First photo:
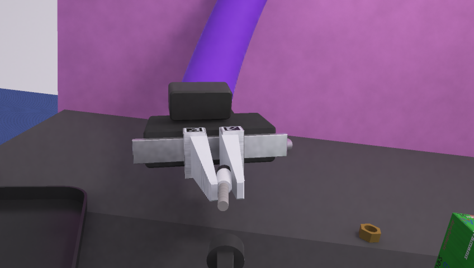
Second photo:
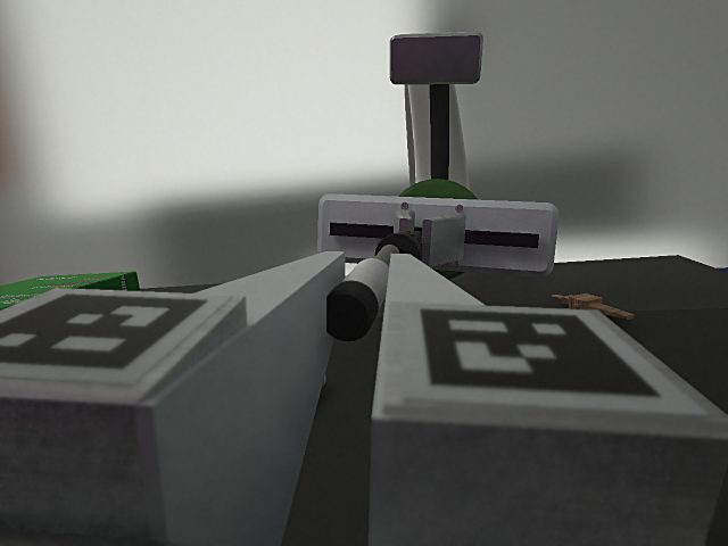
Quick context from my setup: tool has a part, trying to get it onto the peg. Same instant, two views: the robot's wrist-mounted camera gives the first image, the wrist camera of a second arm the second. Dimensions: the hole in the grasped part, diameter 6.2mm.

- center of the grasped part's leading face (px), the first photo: (226, 247)
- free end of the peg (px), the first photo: (223, 206)
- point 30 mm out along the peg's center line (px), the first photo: (221, 235)
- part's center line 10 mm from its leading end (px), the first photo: (225, 263)
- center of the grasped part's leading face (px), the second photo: (396, 256)
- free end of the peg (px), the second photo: (389, 254)
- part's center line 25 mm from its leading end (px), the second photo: (406, 250)
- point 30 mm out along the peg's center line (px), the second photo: (403, 235)
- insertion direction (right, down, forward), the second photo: [-0.21, 0.25, -0.94]
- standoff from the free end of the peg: 28.5 mm
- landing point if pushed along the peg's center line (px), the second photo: (383, 277)
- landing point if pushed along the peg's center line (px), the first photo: (226, 218)
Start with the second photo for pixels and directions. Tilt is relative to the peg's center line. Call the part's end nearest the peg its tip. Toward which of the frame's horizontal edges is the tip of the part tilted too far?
Toward the top edge
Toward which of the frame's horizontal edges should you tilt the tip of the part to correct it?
Toward the bottom edge
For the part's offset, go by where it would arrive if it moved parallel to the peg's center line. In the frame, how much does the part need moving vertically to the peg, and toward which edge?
7.2 mm, toward the top edge
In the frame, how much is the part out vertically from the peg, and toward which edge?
7.2 mm, toward the bottom edge
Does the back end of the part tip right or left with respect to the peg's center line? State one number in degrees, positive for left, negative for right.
-1
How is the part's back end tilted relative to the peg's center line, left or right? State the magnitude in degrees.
right, 1°
